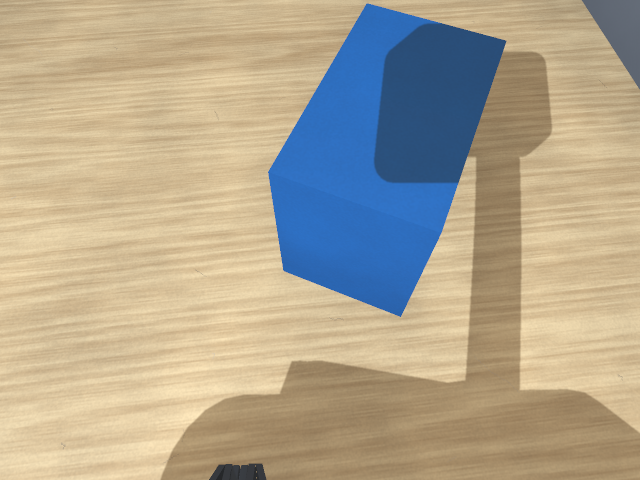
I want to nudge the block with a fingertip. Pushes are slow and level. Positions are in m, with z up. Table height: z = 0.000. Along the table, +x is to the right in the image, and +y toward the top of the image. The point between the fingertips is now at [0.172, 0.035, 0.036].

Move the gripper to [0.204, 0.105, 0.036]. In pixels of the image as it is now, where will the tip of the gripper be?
[366, 213]

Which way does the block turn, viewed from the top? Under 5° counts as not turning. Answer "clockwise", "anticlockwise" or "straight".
straight

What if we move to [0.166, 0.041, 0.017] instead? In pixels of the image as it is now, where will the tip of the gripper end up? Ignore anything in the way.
[231, 451]

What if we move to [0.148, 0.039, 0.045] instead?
[122, 451]
